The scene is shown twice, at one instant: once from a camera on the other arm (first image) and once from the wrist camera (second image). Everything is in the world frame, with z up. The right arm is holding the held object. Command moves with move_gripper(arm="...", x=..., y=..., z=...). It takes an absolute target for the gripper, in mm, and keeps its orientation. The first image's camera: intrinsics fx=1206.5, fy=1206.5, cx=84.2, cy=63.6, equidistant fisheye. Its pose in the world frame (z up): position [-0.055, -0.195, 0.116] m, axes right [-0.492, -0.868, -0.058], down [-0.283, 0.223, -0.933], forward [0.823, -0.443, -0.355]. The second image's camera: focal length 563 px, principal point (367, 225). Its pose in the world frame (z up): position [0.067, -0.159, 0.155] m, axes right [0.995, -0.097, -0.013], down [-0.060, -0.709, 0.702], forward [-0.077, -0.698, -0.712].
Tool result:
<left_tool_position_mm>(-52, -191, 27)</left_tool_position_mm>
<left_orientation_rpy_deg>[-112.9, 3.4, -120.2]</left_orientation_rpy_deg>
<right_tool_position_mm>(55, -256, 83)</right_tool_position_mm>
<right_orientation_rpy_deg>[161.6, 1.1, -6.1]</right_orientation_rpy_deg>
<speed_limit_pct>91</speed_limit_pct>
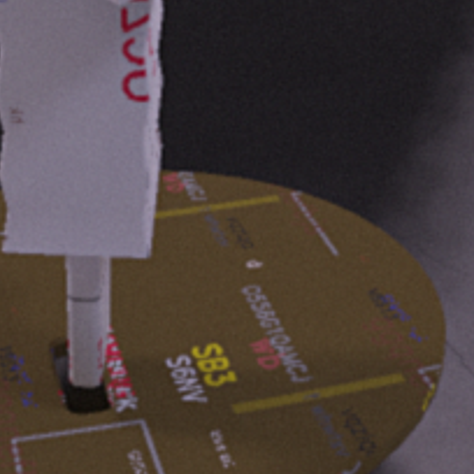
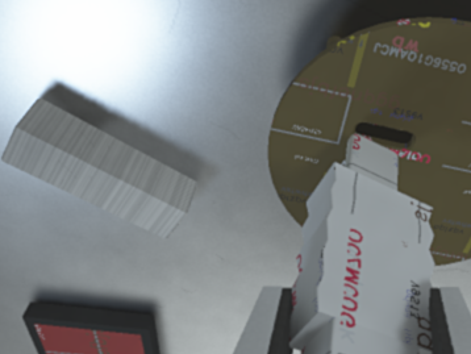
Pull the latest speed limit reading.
91%

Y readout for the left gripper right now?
-191

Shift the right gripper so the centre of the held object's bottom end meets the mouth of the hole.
move_gripper(arm="right", x=58, y=-256, z=78)

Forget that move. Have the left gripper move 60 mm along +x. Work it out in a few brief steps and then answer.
Now at (-52, -191, 27)
Move by (60, 0, 0)
x: -52 + 60 = 8
y: -191 + 0 = -191
z: 27 + 0 = 27
Answer: move_gripper(arm="left", x=8, y=-191, z=27)
